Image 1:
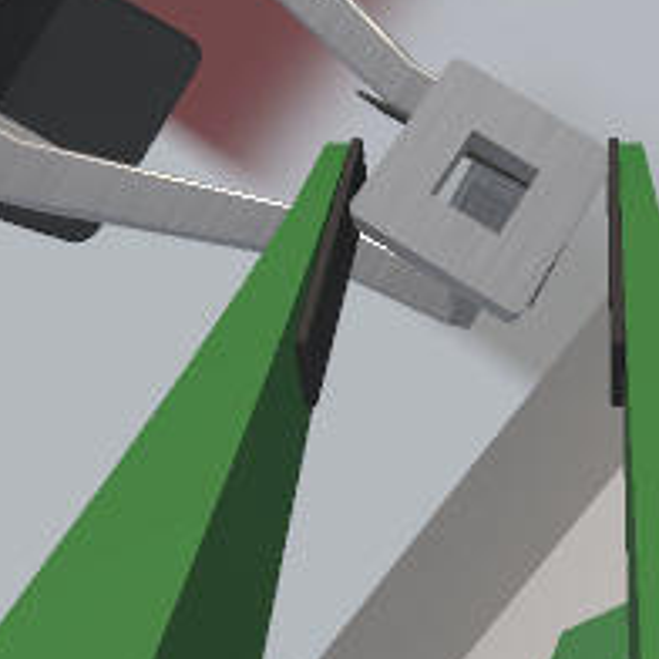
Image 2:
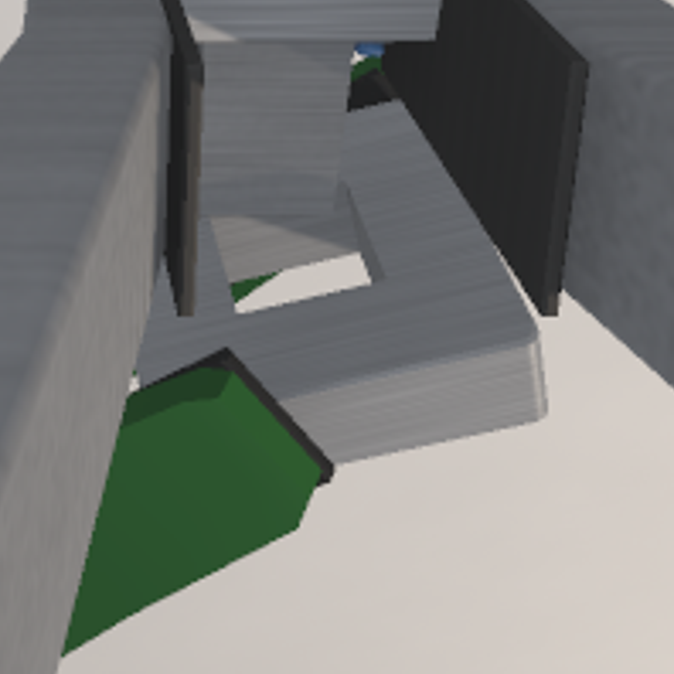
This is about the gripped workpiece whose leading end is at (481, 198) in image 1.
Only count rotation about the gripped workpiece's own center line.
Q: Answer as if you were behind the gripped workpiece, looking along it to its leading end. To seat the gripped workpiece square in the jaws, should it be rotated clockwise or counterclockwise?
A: counterclockwise

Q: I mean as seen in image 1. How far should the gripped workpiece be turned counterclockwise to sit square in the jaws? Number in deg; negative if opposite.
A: 30
